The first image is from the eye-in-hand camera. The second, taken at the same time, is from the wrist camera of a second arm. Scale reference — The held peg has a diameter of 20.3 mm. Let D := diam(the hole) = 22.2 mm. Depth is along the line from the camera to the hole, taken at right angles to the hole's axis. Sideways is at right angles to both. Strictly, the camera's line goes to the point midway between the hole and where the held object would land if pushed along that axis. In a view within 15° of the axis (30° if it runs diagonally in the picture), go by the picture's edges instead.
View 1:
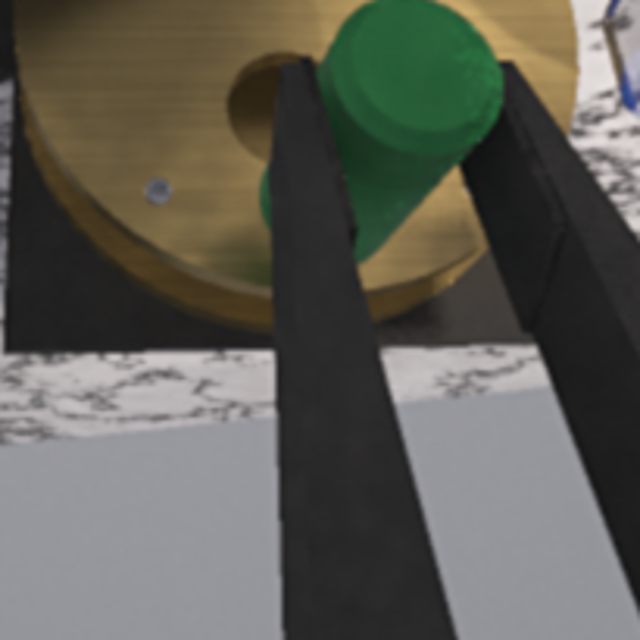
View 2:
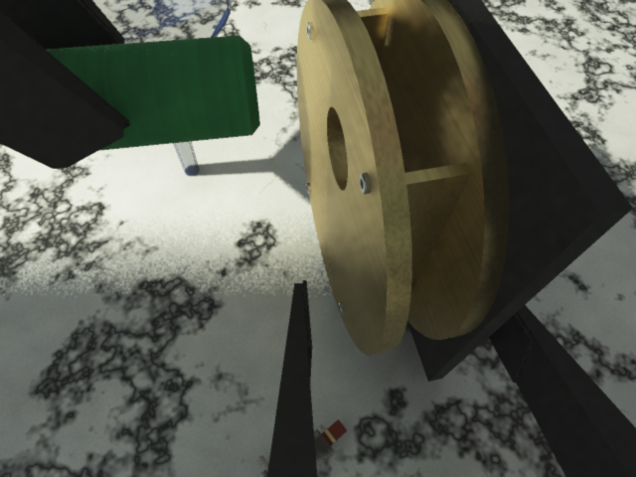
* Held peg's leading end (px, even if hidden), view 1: (323, 205)
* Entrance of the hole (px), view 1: (289, 109)
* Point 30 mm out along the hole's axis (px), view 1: (319, 27)
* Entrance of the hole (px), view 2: (336, 149)
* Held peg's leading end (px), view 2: (255, 86)
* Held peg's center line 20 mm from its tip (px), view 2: (159, 94)
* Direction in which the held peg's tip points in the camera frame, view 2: [0.99, -0.13, 0.11]
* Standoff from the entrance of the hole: 19.5 mm
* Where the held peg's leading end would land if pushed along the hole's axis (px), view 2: (343, 74)
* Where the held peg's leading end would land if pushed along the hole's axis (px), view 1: (302, 246)
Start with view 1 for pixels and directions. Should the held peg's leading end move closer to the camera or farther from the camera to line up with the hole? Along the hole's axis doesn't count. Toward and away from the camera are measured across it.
Farther
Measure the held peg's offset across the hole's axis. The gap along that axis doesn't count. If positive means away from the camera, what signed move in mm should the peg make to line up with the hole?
+21.6 mm
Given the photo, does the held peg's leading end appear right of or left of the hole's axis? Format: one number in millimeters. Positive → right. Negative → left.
10.9
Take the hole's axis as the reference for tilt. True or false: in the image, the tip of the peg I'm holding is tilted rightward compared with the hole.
False
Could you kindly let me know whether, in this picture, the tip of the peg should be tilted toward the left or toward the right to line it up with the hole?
The tip should be tilted toward the right.
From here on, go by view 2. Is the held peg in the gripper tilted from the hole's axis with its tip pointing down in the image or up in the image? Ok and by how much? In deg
3° down
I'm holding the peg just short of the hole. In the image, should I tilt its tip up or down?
Up
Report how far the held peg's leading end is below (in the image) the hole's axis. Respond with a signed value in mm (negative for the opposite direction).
-17.1
